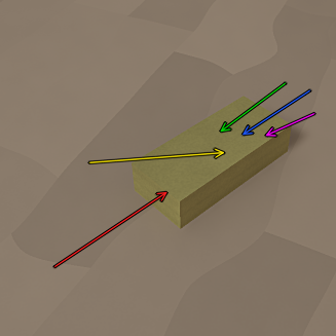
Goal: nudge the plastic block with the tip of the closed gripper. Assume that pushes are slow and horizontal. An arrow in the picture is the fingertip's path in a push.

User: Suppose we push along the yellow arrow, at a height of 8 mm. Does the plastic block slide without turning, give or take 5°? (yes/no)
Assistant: no
